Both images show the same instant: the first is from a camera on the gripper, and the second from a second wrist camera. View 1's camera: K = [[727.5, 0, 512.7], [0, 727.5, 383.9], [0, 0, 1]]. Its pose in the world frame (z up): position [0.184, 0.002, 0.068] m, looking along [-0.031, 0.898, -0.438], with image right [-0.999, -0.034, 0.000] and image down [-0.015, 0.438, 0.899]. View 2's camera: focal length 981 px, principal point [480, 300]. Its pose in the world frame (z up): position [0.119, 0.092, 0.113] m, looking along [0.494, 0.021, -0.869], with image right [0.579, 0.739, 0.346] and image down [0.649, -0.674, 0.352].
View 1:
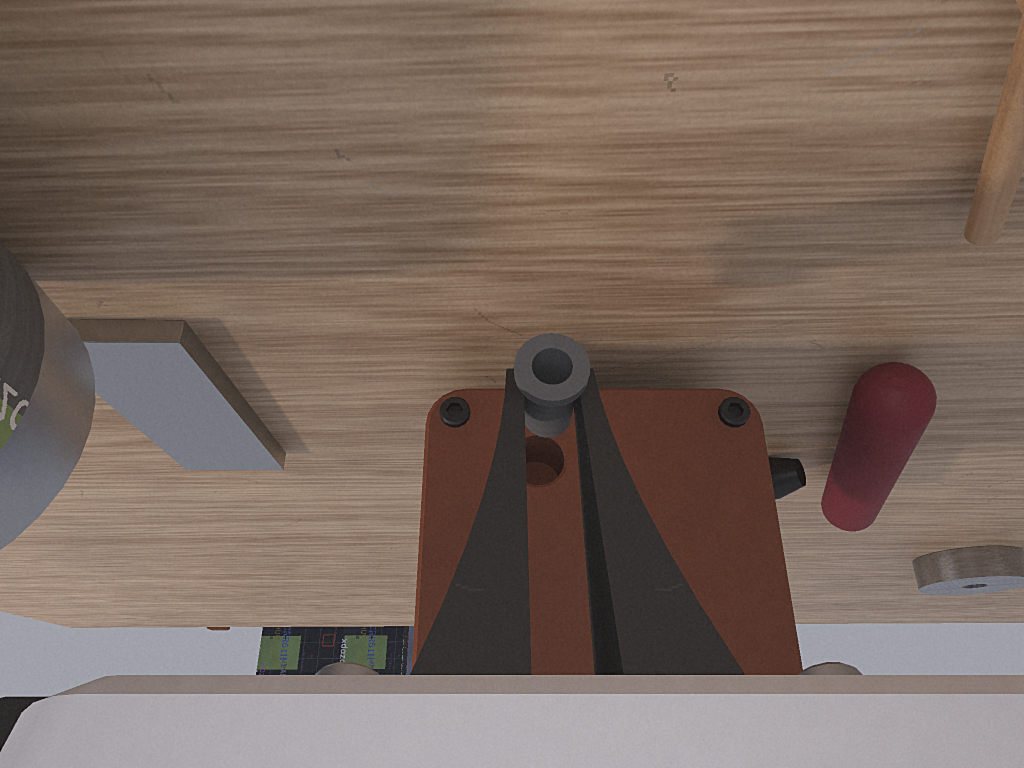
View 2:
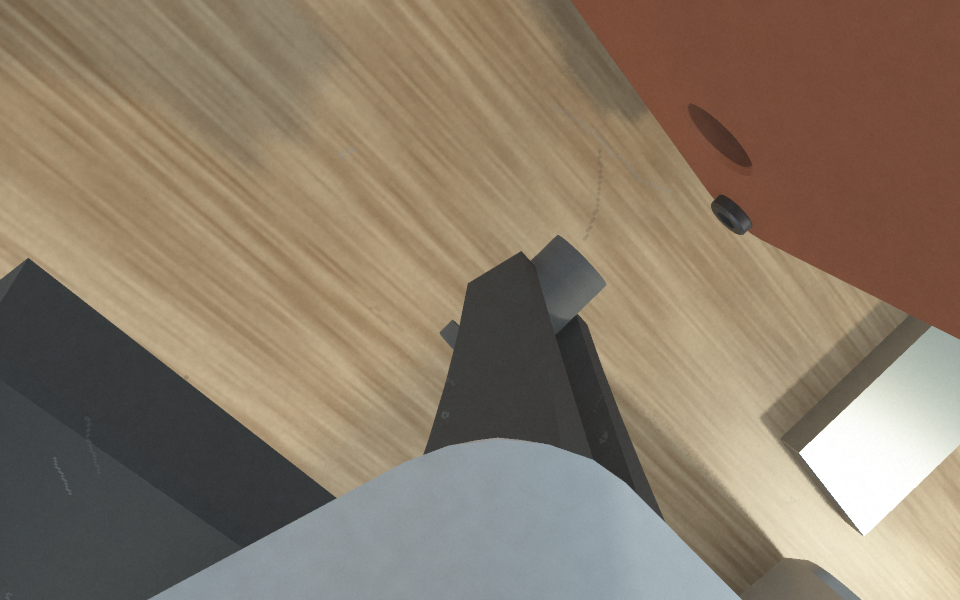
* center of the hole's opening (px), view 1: [537, 458]

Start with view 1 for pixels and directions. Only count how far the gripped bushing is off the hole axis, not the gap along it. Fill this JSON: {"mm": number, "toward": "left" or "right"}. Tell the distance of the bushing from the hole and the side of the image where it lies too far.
{"mm": 0.9, "toward": "right"}

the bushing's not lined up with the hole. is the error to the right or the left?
to the right
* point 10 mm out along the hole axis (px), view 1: [539, 437]
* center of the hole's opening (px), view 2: [715, 139]
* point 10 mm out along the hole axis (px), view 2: [649, 203]
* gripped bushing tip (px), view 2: [581, 260]

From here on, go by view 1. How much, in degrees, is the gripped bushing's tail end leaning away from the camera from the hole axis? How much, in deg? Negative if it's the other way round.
0
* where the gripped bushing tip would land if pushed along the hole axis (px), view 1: [542, 458]
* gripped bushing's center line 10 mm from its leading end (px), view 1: [550, 387]
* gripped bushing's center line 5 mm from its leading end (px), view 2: [548, 292]

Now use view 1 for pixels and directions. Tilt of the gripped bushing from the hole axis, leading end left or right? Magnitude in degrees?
0°
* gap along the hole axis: 19.7 mm
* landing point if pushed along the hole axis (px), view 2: [711, 133]
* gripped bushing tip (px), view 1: [547, 414]
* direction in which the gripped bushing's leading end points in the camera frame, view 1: [0.00, 0.44, 0.90]

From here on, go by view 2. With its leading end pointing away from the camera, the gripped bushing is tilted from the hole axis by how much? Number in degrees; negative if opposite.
0
